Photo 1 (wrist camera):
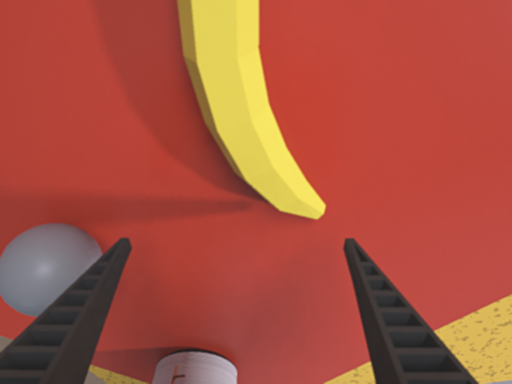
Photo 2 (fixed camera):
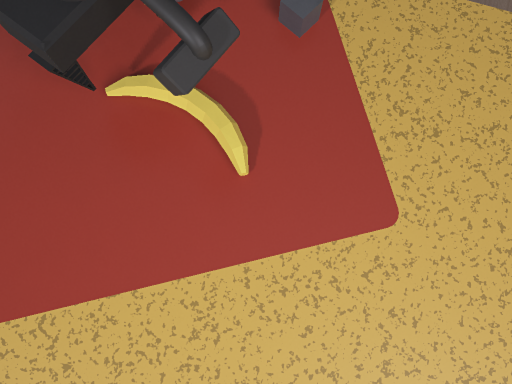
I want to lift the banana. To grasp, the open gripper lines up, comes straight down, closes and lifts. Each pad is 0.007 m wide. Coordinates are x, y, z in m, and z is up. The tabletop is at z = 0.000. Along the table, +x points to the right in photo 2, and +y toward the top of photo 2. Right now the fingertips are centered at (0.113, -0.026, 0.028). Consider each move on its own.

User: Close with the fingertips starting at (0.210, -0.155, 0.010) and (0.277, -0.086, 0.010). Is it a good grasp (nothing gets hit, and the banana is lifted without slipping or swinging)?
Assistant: No.

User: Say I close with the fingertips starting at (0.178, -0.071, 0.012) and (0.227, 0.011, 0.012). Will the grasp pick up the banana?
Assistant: No.

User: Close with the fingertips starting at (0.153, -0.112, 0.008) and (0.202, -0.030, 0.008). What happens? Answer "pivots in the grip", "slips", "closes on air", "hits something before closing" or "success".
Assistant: success

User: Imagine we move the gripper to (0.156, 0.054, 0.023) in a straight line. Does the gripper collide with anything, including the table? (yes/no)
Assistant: yes

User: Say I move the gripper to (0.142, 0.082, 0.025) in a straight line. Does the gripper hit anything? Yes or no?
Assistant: Yes
